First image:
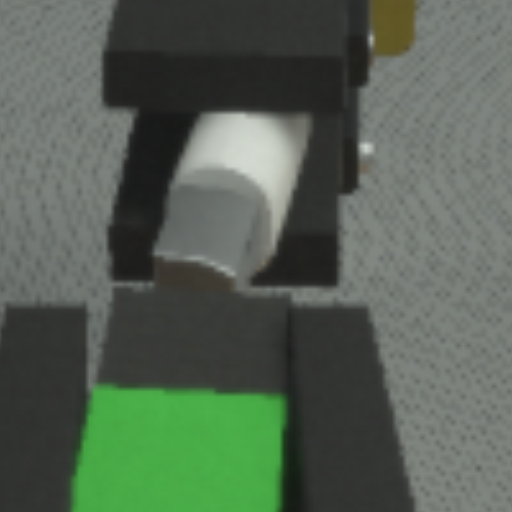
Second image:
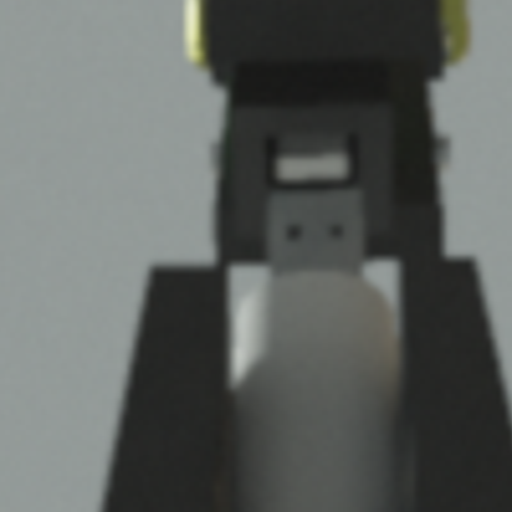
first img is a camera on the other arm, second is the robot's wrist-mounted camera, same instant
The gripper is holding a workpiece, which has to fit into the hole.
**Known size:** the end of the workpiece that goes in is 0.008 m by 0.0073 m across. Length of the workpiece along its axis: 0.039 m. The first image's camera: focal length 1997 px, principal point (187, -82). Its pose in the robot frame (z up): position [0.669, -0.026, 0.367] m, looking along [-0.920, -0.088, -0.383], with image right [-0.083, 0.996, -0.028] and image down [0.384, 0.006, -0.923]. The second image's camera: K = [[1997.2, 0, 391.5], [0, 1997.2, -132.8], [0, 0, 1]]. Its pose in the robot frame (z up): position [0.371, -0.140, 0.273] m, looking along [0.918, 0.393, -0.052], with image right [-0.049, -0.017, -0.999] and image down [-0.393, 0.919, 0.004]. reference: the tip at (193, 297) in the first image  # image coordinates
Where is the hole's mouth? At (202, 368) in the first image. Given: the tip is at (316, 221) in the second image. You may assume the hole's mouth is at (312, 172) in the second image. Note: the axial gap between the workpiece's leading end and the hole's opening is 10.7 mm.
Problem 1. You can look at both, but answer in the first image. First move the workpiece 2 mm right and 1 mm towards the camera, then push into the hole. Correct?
No. Tilt the workpiece's back end 7 degrees left, pivoting on its tip. Then make that move, and guide it straight in.
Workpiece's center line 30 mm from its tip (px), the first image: (254, 128)
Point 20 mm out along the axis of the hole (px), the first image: (219, 235)
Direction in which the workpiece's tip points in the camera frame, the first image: [-0.21, 0.39, -0.90]
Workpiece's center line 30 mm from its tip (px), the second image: (316, 481)
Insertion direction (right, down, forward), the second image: [-0.04, -0.39, 0.92]
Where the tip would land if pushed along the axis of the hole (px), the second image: (316, 157)
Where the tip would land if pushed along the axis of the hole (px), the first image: (183, 371)

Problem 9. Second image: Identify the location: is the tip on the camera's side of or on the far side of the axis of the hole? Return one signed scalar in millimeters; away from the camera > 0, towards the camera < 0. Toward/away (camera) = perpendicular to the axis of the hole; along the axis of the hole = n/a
-2

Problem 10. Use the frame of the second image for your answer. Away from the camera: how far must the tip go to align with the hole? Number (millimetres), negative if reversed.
2
